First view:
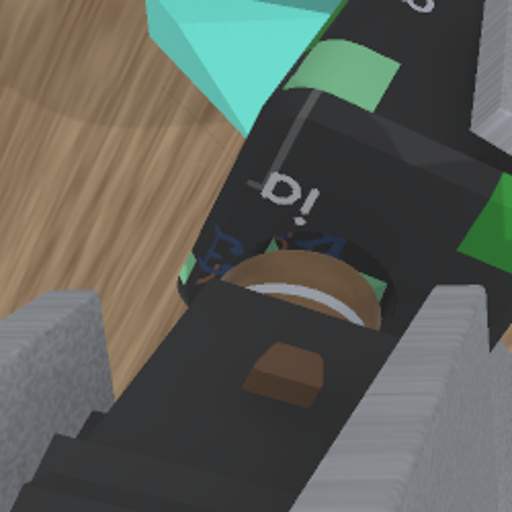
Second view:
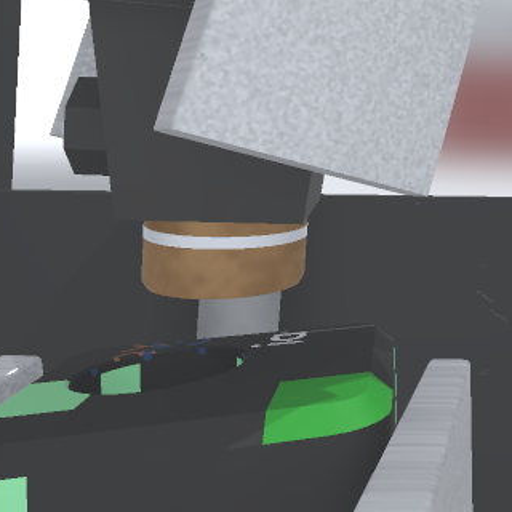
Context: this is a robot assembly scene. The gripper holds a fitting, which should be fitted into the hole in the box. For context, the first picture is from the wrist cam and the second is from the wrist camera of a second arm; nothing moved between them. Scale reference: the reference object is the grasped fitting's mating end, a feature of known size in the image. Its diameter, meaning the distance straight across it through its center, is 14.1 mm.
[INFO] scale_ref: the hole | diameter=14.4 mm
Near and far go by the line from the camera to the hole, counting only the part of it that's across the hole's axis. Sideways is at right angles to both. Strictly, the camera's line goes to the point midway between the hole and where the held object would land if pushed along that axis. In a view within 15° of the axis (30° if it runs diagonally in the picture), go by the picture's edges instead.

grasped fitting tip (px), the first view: [299, 308]
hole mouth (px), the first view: [318, 288]
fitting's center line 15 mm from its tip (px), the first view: [242, 448]
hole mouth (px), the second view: [161, 367]
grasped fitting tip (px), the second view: [226, 280]
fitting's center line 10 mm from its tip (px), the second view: [231, 180]
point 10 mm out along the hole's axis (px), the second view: [158, 263]
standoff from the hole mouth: 7.7 mm
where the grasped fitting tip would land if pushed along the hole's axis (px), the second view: [228, 357]
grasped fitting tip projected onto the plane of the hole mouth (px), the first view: [330, 249]

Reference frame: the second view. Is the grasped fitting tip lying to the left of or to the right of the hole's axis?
right

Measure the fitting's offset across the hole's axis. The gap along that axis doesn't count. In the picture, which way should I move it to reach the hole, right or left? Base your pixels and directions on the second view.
left

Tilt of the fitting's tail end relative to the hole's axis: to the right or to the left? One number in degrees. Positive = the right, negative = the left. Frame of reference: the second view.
4

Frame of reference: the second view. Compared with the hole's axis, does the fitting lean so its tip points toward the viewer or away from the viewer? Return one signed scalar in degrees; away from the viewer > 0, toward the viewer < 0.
5

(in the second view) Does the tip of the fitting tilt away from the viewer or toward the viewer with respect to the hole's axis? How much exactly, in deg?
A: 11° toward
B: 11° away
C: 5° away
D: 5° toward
C

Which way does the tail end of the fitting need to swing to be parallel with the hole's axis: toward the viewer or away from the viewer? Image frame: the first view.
away

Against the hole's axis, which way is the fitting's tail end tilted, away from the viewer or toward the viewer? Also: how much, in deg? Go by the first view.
toward, 5°
